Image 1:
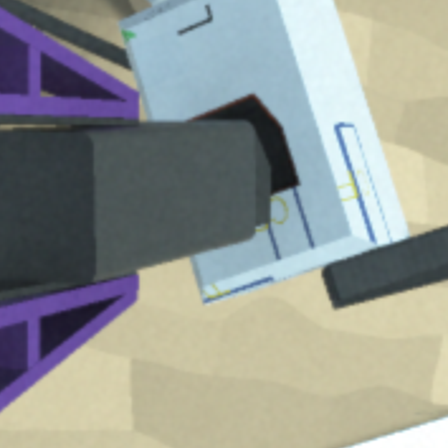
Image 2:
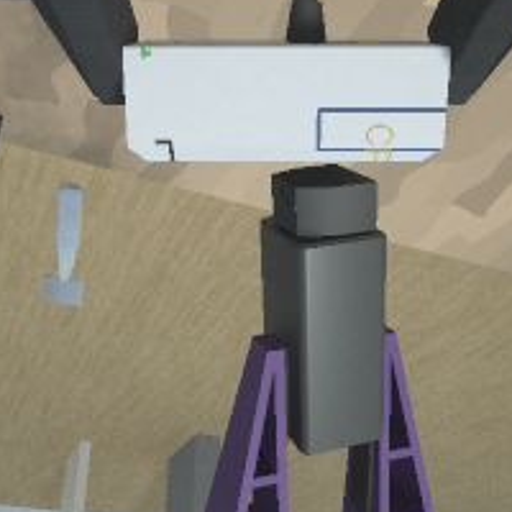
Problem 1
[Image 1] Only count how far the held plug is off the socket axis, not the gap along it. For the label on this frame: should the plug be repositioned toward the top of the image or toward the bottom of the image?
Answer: Top
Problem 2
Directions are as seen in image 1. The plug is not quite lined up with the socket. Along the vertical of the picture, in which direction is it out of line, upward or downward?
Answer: Downward
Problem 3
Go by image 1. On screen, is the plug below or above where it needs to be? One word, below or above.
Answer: below
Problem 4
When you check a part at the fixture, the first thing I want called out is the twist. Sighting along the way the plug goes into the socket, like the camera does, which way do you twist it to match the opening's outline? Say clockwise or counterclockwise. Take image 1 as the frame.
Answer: counterclockwise
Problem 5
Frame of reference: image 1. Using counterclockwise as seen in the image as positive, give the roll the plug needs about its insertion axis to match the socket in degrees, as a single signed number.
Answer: 20
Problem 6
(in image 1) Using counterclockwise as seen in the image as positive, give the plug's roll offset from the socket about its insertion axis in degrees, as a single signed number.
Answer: -20
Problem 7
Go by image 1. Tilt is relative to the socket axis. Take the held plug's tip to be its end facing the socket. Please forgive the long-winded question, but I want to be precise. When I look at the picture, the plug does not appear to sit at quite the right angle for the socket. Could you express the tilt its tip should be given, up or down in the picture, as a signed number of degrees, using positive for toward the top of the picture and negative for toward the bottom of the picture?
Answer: -3°
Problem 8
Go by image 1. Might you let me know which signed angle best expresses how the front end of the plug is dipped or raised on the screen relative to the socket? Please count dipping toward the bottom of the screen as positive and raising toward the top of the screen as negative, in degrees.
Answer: -3°
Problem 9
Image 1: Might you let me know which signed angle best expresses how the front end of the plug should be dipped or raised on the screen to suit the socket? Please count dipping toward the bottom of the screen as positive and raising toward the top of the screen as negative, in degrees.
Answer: +3°
